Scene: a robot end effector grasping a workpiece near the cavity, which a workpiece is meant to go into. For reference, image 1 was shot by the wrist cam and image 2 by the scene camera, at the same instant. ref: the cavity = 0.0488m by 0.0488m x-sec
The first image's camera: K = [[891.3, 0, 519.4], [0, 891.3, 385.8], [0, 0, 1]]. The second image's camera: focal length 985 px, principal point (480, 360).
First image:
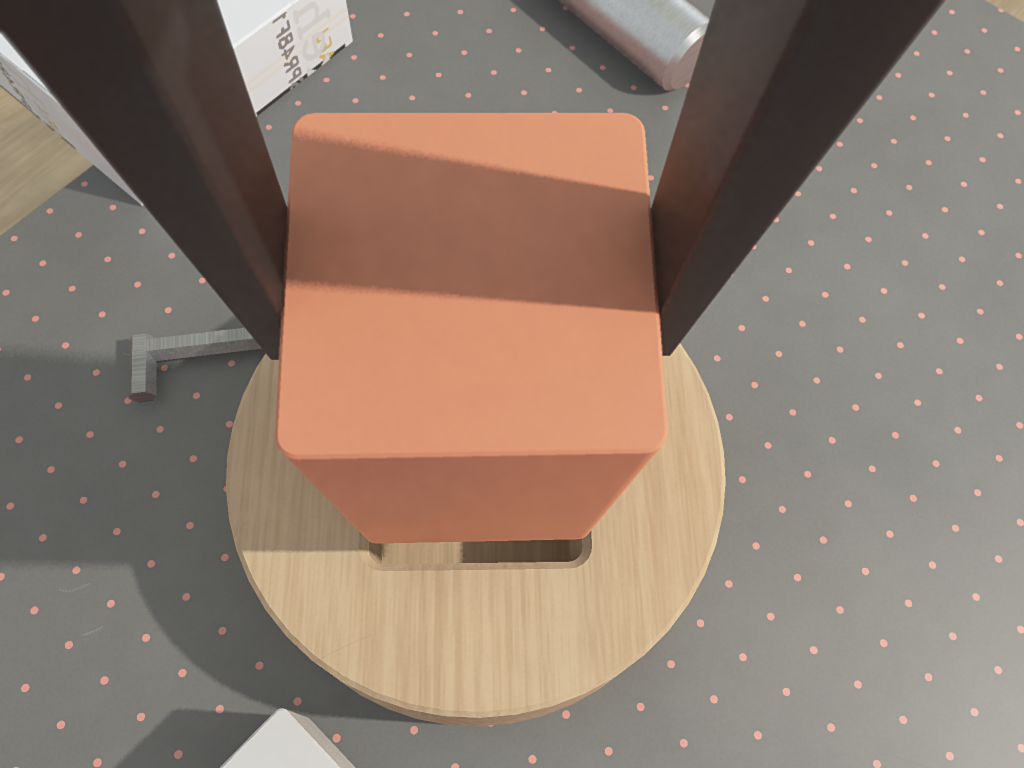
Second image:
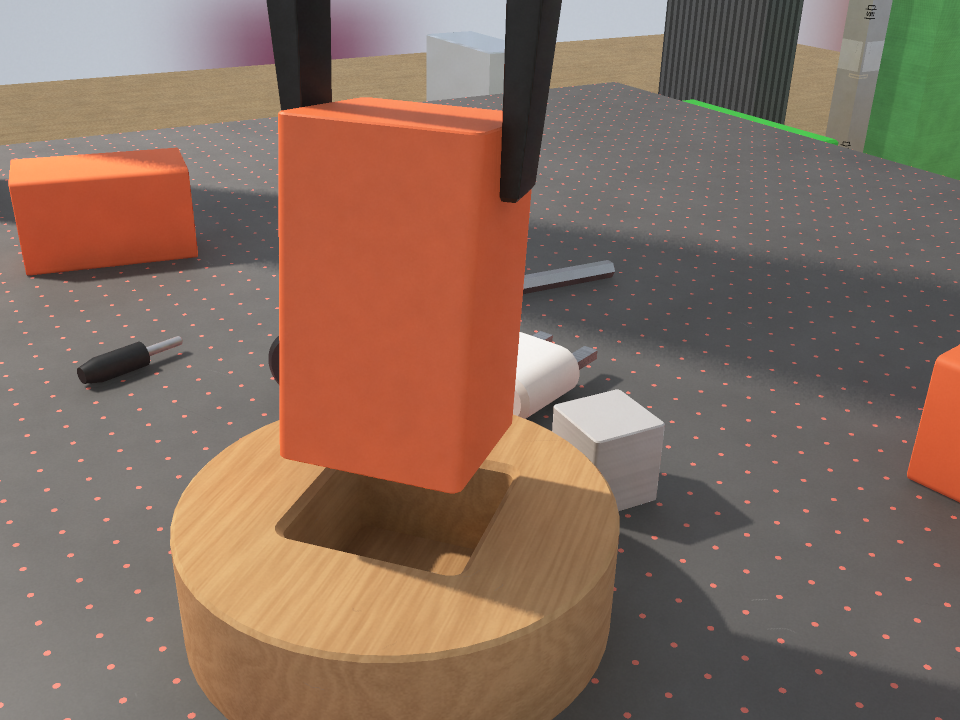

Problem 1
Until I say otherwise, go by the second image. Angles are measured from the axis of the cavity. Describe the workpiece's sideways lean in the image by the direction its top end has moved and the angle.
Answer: Right, 3°
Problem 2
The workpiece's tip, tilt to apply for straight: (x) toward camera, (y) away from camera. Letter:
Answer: y
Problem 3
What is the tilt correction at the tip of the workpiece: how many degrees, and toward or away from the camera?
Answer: 6° away from the camera
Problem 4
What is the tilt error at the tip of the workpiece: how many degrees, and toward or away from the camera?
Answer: 6° toward the camera
